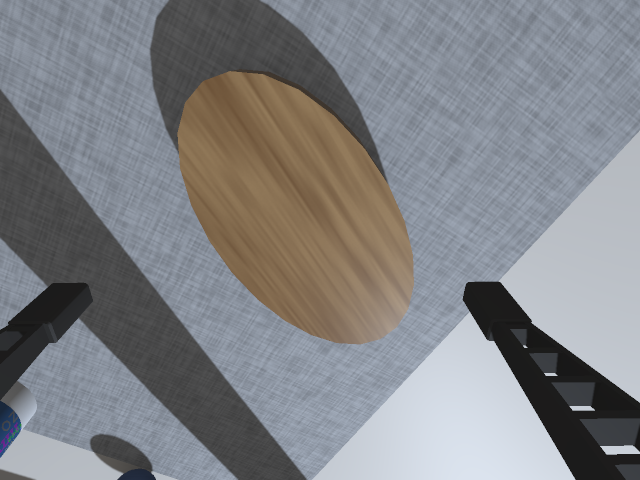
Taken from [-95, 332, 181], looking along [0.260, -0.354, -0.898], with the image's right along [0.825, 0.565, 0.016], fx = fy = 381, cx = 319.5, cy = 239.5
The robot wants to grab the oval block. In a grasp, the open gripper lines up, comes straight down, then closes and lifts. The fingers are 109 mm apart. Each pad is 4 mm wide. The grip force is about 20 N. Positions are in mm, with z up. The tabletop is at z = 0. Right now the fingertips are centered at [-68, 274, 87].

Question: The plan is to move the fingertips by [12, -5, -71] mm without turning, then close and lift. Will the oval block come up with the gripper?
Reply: Yes
